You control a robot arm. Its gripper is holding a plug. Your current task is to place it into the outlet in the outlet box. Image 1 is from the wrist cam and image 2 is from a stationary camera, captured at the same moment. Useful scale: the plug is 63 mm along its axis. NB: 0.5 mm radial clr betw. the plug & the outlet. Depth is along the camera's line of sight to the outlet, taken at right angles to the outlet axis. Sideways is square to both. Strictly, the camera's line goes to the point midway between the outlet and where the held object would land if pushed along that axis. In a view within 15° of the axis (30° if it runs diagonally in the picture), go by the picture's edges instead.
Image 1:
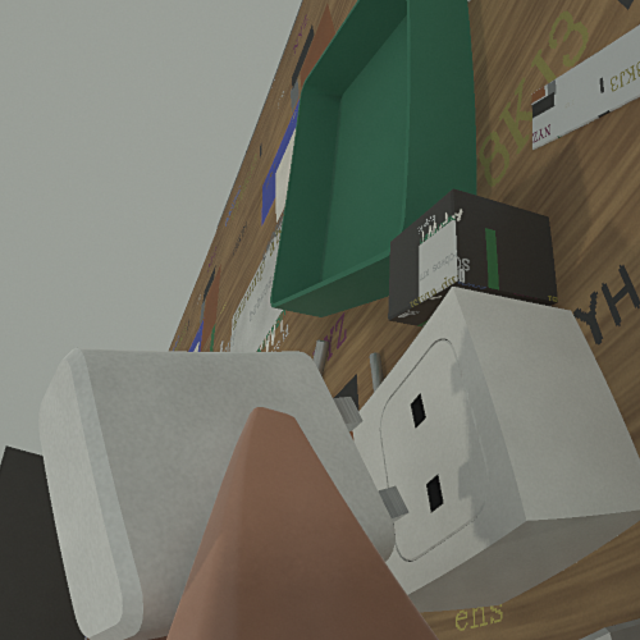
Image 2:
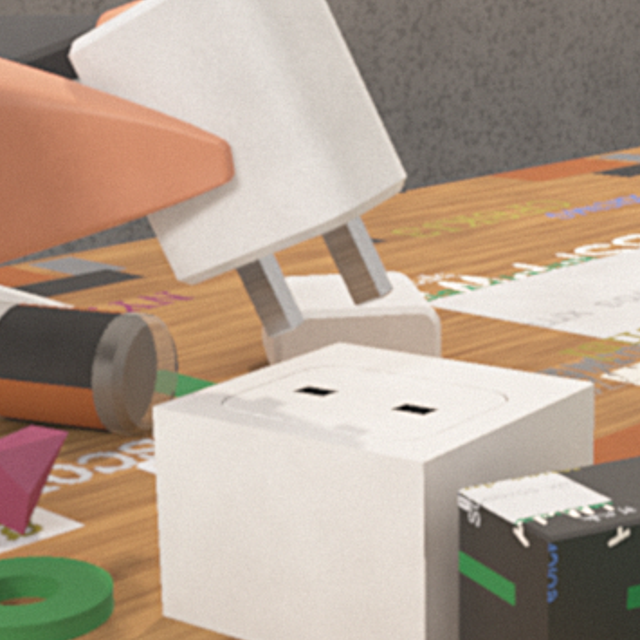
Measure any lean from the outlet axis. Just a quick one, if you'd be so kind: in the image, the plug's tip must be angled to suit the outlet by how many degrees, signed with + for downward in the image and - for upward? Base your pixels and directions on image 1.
+12°
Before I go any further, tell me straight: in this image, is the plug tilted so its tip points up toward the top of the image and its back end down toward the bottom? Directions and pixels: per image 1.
Yes
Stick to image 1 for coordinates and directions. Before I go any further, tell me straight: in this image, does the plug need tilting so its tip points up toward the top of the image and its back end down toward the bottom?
No
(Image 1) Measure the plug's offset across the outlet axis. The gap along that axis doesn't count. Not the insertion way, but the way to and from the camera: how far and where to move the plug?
5.2 mm farther from the camera
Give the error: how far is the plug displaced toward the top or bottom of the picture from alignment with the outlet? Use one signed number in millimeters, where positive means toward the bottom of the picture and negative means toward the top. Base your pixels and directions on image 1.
+2.4 mm
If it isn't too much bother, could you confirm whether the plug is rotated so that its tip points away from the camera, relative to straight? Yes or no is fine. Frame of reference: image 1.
Yes
